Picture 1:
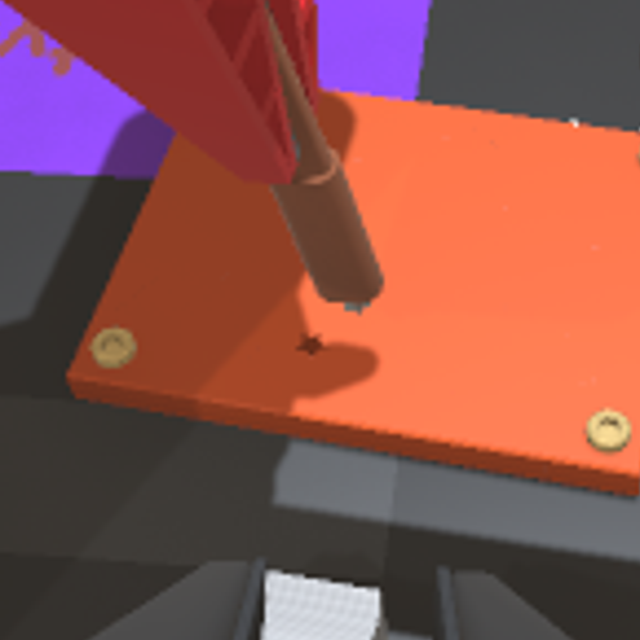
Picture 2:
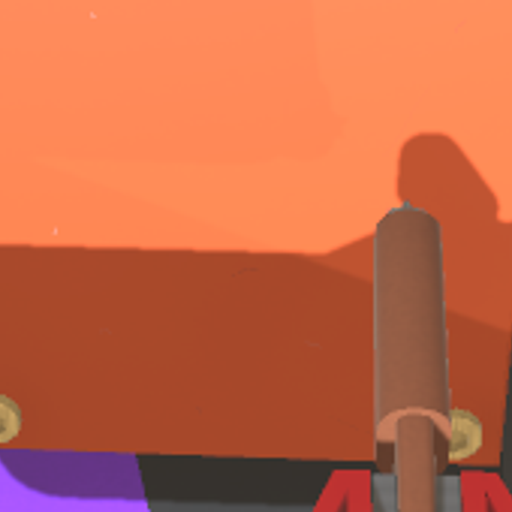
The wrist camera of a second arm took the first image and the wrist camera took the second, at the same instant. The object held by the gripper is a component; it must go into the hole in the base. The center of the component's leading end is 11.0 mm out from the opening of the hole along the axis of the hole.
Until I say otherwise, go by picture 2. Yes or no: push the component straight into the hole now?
No. Swing the component's back end 9 degrees closer to the camera, pivoting on its leading end. Shift the component 8 mm farther from the camera. Then push it straight in.
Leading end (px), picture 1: (358, 305)
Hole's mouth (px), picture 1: (311, 344)
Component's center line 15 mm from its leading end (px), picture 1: (331, 237)
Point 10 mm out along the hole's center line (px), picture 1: (304, 303)
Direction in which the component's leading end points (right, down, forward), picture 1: [0.18, 0.58, 0.80]
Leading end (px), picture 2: (405, 214)
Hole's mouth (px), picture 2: (407, 220)
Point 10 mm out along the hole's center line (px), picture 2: (407, 275)
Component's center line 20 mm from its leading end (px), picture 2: (410, 366)
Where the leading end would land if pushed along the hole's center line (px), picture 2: (405, 154)
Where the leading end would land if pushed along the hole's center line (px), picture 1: (364, 350)
